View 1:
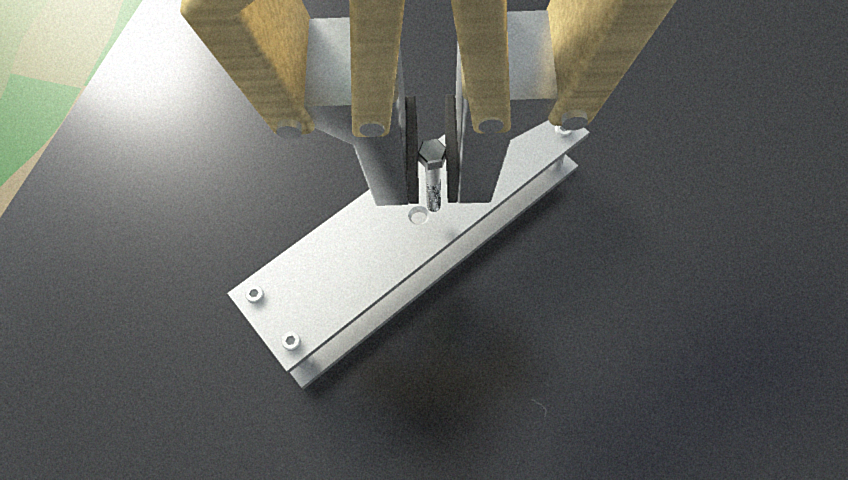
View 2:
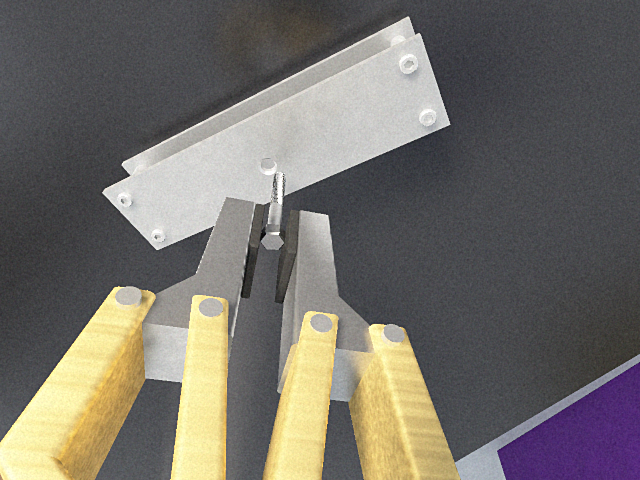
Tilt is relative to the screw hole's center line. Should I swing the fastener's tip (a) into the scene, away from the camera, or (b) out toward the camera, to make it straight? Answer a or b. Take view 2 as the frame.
a

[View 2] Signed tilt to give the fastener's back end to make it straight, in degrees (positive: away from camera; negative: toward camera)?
-3°

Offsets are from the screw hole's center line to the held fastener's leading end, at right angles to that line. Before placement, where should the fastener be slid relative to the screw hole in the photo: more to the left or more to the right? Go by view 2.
It should be slid more to the left.
